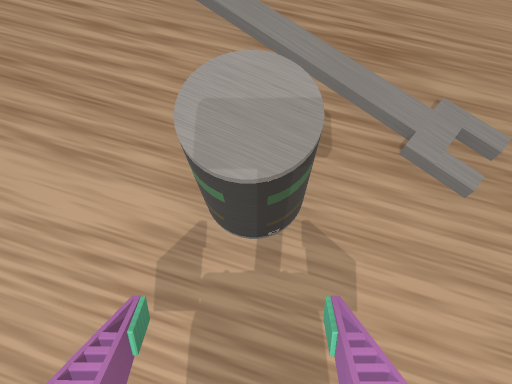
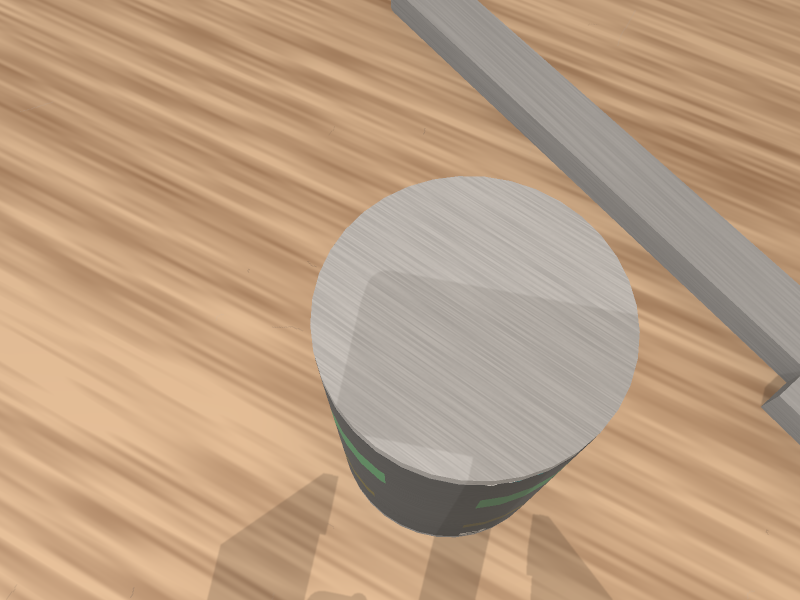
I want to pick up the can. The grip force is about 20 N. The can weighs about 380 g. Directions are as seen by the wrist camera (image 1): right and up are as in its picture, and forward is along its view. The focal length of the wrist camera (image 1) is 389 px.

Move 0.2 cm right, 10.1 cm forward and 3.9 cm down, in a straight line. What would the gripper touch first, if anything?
Nothing

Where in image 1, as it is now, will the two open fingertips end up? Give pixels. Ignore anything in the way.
(198, 322) and (298, 322)

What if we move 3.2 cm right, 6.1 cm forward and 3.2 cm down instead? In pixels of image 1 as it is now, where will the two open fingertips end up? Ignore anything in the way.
(245, 334) and (366, 334)

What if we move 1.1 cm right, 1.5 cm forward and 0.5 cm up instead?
(188, 283) and (346, 283)
